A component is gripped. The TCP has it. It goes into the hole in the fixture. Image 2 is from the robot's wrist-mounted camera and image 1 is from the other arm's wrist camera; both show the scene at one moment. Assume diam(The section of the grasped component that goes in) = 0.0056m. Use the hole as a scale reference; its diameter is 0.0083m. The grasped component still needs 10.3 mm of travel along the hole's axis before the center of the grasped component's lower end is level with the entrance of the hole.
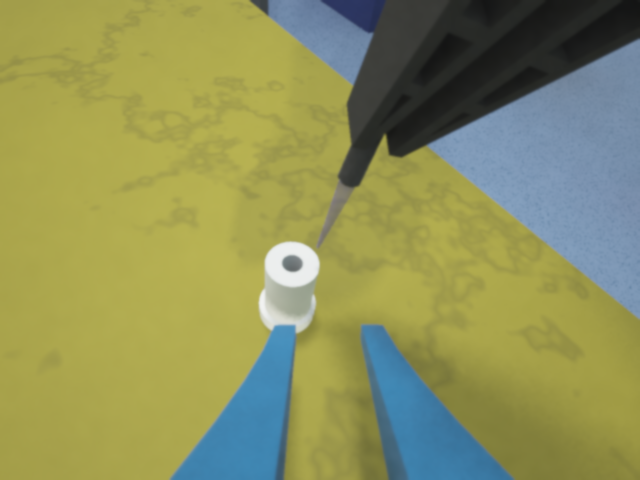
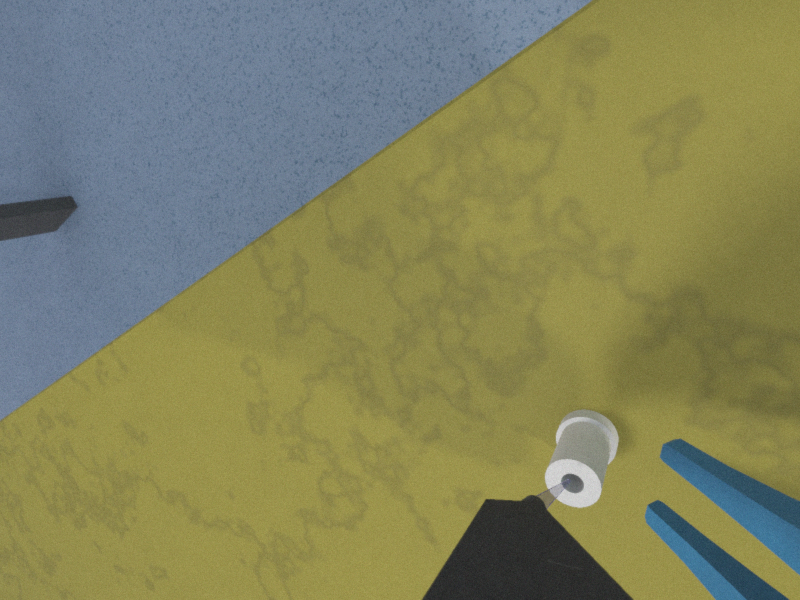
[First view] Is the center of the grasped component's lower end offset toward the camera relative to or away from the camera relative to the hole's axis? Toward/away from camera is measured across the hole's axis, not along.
away
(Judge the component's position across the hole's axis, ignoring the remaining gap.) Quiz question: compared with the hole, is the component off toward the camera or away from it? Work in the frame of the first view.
Away from it
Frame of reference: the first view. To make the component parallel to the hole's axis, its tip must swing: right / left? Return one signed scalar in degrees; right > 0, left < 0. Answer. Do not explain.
+11.5
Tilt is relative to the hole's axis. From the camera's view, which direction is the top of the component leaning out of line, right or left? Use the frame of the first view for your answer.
Right
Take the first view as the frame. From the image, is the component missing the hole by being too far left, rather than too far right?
No
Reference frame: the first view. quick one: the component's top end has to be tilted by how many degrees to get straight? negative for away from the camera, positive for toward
+14.0°
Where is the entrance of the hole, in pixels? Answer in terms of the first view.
(292, 263)
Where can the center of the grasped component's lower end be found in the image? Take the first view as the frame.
(317, 247)
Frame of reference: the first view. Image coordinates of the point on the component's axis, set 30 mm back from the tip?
(349, 177)
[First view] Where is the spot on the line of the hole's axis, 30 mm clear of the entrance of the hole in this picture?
(299, 208)
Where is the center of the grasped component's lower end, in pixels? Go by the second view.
(569, 480)
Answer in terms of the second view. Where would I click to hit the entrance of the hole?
(572, 483)
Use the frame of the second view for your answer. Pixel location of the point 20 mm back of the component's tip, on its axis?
(546, 498)
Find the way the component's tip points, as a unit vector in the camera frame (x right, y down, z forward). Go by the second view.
[0.62, -0.02, 0.78]
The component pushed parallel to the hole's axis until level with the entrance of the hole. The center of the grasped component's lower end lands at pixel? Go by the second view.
(574, 464)
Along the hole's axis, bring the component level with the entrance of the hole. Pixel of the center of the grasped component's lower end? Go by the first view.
(314, 264)
